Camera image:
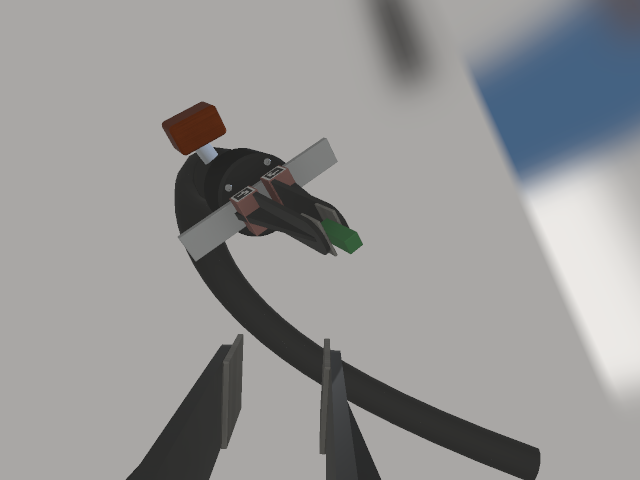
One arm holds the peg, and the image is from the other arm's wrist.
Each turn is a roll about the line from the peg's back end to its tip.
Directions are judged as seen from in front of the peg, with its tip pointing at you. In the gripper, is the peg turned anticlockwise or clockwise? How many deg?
1° anticlockwise
